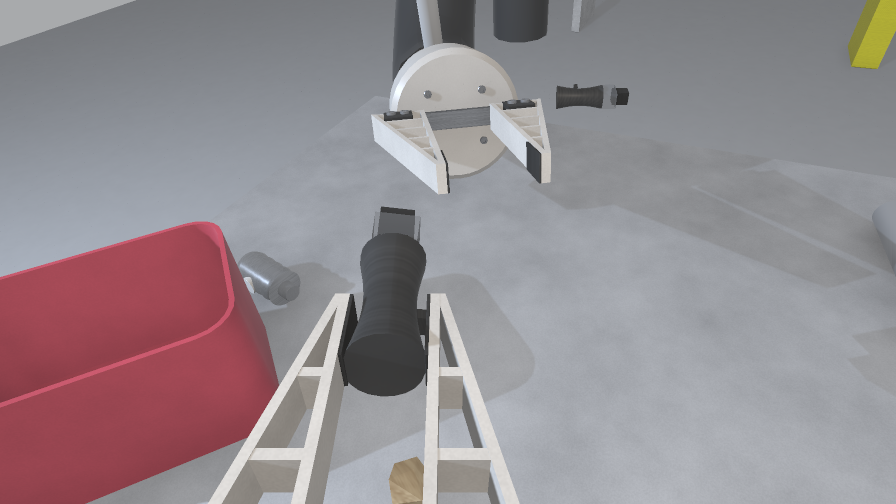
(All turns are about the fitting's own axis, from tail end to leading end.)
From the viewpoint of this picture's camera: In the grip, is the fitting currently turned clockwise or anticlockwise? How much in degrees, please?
clockwise, 8.5°
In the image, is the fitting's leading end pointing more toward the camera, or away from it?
away
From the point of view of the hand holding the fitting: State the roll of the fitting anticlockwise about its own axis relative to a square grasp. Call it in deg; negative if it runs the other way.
-8.5
